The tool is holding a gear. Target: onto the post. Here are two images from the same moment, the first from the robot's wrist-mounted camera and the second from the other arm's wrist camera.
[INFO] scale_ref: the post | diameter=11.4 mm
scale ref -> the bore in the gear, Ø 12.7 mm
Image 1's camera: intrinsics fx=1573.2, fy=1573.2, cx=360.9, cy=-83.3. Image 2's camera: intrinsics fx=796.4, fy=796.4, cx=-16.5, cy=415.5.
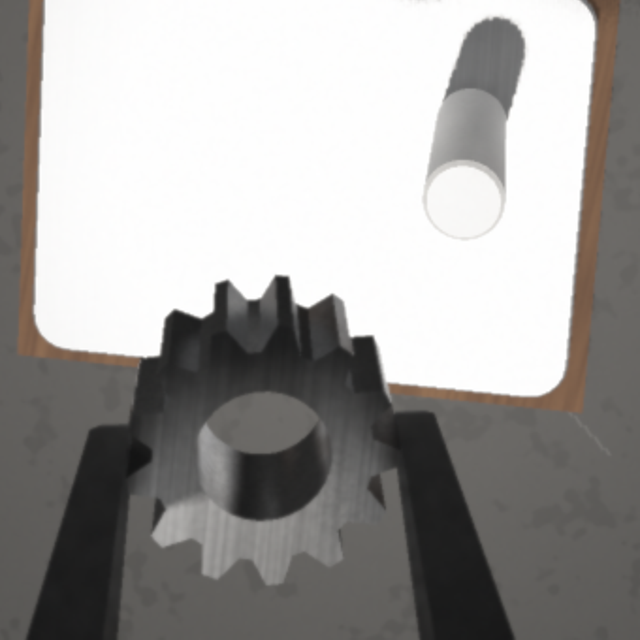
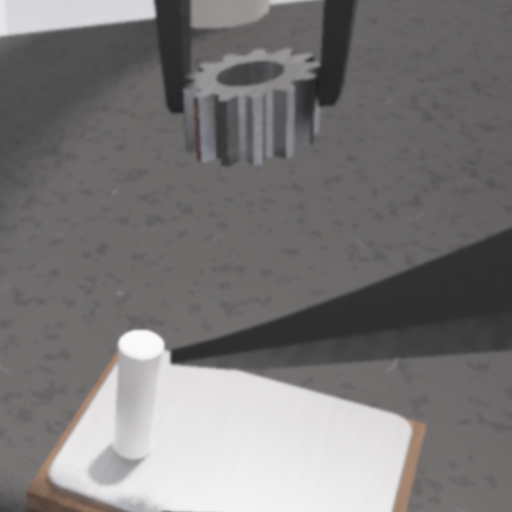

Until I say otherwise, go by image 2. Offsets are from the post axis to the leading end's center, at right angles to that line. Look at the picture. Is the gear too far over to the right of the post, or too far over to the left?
right

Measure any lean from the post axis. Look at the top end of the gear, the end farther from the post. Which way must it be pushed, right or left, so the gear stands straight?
Right

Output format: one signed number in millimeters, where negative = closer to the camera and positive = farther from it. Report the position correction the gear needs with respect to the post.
2.5

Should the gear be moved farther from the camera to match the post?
Yes

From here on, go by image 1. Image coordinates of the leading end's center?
x=262, y=394

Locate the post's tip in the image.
x=463, y=202

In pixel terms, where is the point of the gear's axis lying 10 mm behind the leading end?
x=263, y=441

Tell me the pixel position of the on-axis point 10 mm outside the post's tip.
x=461, y=227

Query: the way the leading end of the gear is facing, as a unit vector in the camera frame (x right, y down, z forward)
[-0.07, -0.14, 0.99]

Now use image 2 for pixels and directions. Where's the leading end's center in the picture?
x=250, y=137

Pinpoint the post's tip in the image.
x=141, y=342

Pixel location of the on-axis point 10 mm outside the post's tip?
x=144, y=311

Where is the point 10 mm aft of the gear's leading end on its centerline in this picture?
x=250, y=88

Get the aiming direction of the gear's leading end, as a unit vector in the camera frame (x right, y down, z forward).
[0.22, 0.74, 0.63]

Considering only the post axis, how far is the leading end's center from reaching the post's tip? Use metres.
0.0580 m

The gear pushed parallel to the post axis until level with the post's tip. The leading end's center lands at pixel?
x=212, y=356

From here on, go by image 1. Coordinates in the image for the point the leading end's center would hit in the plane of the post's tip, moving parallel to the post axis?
x=328, y=205

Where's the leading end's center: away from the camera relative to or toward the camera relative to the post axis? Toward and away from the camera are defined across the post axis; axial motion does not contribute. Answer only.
away

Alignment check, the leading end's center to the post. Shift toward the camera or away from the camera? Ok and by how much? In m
toward, 0.0048 m
